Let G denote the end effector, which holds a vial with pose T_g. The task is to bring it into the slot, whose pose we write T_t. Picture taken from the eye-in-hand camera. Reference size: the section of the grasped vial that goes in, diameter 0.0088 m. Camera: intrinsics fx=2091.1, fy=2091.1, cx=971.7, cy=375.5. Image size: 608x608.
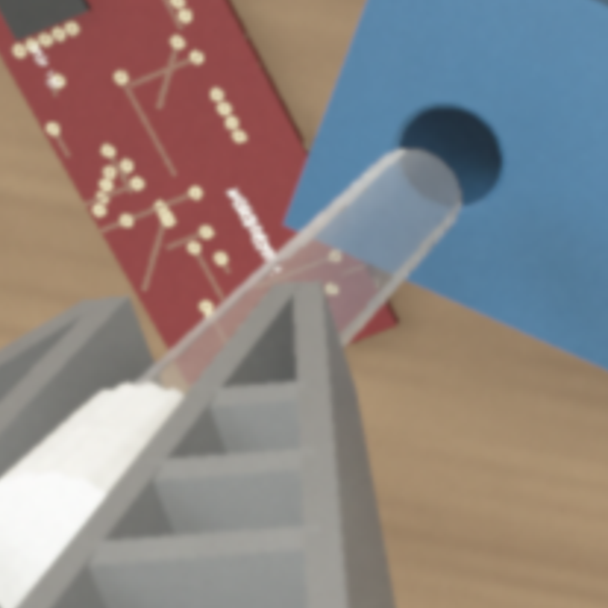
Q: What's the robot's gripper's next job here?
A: It's lined up and straight, so push it straight in.
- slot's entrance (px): (449, 158)
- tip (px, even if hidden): (416, 191)
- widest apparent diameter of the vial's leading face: 87 px
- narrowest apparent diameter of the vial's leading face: 78 px
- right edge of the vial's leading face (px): (458, 192)
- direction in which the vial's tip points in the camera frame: [0.03, -0.37, 0.93]
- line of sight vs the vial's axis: 23.2°
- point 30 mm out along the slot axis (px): (356, 252)
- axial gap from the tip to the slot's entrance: 0.0132 m
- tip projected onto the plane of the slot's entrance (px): (454, 154)
